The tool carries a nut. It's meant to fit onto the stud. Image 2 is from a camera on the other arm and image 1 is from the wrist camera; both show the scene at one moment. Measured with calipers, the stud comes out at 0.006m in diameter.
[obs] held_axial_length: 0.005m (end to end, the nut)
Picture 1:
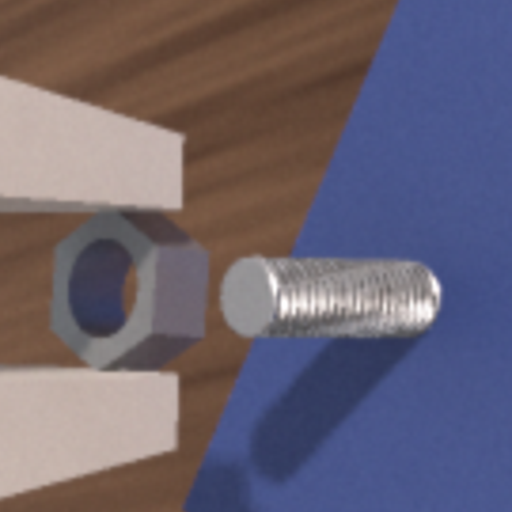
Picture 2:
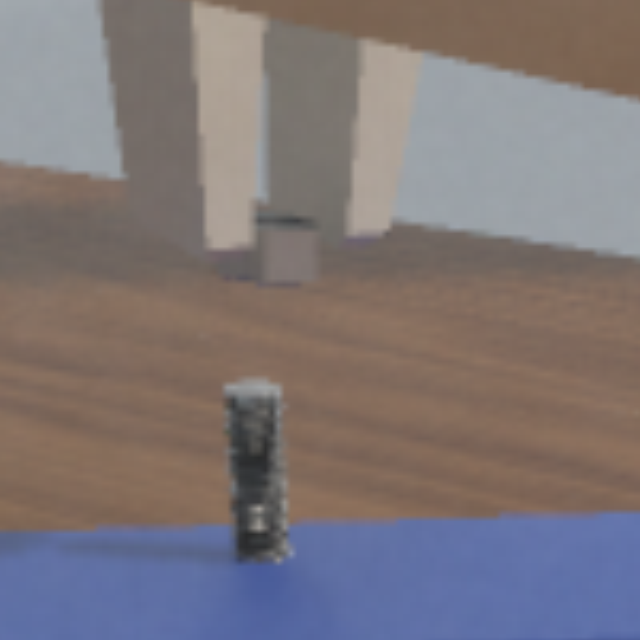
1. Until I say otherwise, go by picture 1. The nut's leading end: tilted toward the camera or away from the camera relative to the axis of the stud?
away

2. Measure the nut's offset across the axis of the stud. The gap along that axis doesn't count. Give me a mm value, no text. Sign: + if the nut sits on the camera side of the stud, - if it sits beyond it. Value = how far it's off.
4

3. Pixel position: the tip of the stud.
(247, 297)

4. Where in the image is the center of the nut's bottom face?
(157, 293)

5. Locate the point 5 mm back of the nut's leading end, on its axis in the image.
(103, 288)

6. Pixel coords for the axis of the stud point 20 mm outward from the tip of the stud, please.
(27, 293)

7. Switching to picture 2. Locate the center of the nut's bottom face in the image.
(265, 274)

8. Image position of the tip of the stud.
(252, 387)

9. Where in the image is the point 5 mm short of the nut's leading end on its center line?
(267, 222)

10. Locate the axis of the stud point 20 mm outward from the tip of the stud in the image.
(241, 183)

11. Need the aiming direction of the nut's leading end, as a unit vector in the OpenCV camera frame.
[-0.09, 0.93, 0.37]

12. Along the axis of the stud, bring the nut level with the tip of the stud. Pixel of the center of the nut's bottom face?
(271, 393)

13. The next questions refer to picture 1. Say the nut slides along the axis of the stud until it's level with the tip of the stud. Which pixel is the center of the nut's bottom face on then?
(282, 295)
